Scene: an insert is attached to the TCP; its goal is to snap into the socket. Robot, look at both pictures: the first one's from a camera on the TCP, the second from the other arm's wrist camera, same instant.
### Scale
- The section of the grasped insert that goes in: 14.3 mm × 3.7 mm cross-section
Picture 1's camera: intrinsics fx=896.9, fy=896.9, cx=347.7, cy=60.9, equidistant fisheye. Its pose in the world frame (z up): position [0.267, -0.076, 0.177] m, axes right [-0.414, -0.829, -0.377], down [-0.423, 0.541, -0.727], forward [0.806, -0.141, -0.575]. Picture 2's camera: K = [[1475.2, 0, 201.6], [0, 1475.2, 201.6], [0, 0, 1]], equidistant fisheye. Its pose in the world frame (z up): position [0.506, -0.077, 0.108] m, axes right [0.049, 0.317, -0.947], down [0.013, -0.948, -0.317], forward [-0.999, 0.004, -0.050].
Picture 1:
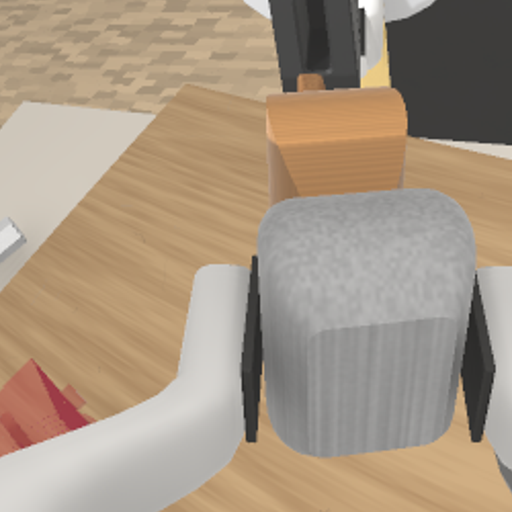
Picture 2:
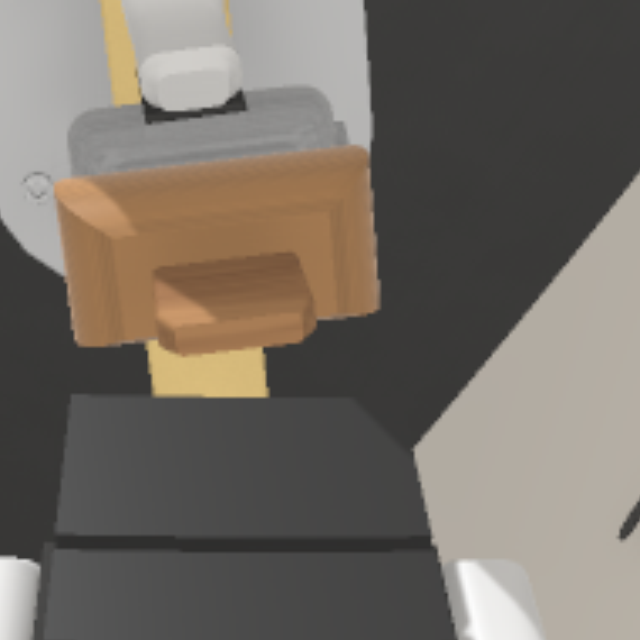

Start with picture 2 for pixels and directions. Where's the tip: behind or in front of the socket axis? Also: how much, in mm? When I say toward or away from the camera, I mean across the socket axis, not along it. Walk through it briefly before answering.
Picture 2: tip at [239, 334], socket at [233, 468]
Picture 1: tip at [307, 105], socket at [313, 35]
Let g be the gap along the axis, d the offset away from picture 2's camera, and s the offset to the right in picture 2
s ≈ 1.1 mm
In picture 2 it looks 11.7 mm out along the axis: 0.59 g - 0.8 d + 0.01 s = 11.7
In picture 1 it looks 0.0 mm across the axis (right is positive): 0.99 d + 0.11 s = 0.0
Solving: g = 19.6 mm, d = -0.1 mm
So: In front, 0.1 mm
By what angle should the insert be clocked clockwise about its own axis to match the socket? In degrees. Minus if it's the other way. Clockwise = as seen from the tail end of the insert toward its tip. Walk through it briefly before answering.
Across its tip, its midline runs from [175, 342] to [302, 326]
Matched to the socket, that would run from [175, 334] to [303, 334]
So it's rolled about 7° clockwise
So: -7
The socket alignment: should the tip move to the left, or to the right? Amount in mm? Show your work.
Tip at [239, 334], socket at [233, 468]
Gap along the axis ≈ 19.5 mm
Pushed straight in, it lands at [247, 466]
Its miss has a component of 14.1 px to the right
Scale that way ≈ 13.09 px/mm
Offset = 14.1 / 13.09 = 1.1 mm
So: Left, 1.1 mm
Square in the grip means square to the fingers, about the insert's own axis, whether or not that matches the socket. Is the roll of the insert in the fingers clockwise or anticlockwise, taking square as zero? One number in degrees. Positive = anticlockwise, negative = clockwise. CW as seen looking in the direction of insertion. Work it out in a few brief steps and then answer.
Across its tip, its midline runs from [175, 342] to [302, 326]
Square in the fingers, that would run from [175, 342] to [302, 326]
So it's rolled about 0°
So: 0
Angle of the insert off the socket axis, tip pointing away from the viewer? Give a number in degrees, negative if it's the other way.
-10
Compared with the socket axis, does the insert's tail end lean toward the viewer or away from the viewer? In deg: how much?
Away, 10°
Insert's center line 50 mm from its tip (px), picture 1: [366, 340]
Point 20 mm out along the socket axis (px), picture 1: [308, 101]
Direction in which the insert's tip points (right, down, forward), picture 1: [-0.16, -0.47, 0.86]
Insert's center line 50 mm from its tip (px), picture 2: [206, 186]
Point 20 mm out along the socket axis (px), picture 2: [226, 334]
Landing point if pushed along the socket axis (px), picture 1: [313, 40]
